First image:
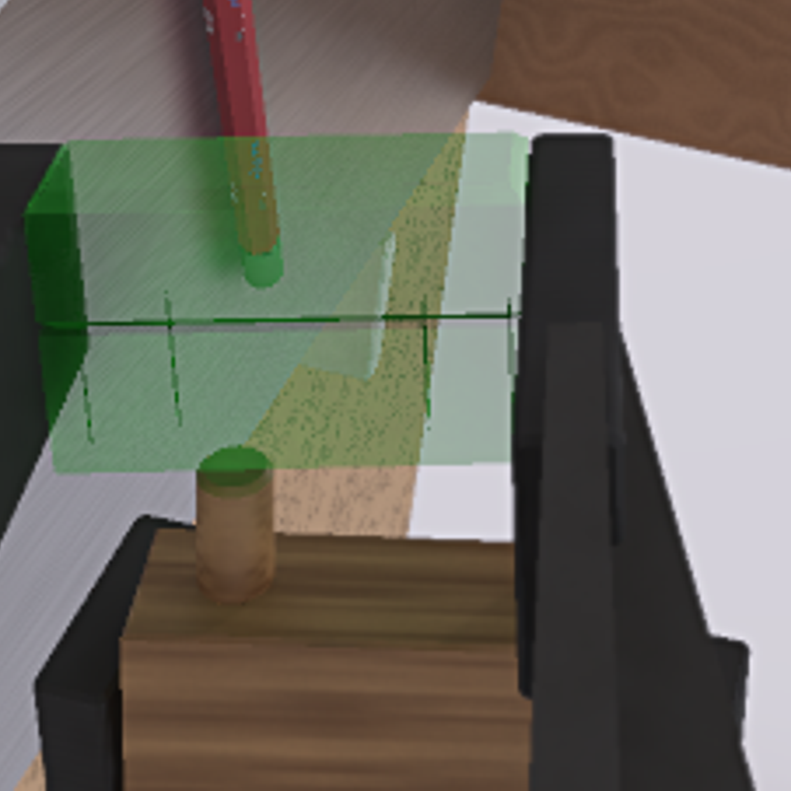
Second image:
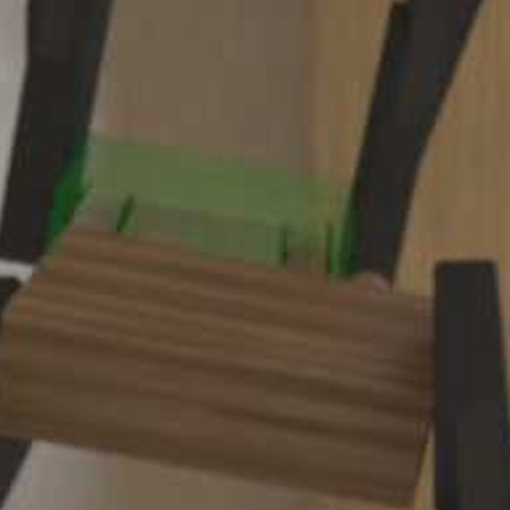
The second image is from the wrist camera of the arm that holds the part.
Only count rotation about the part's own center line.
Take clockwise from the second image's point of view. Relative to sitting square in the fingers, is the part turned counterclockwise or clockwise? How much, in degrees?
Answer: 14° clockwise
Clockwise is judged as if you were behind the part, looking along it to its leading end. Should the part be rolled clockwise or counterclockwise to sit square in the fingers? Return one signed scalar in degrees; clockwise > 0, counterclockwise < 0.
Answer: -14
